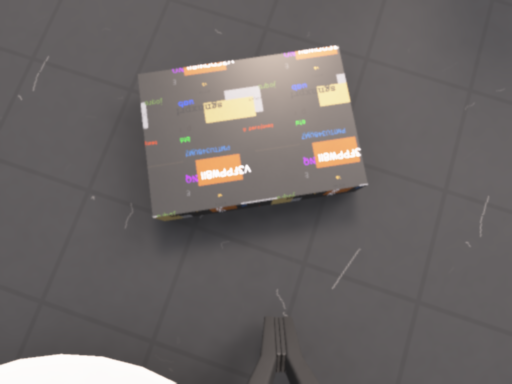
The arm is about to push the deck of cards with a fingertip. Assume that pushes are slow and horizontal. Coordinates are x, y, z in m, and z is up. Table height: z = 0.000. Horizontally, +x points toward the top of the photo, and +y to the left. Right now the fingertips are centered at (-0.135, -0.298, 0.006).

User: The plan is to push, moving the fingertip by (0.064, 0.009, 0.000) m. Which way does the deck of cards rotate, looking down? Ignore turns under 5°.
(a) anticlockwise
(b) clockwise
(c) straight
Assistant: c

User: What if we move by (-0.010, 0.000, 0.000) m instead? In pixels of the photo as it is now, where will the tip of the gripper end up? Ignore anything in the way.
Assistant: (278, 350)

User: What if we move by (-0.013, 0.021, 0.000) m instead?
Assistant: (228, 358)
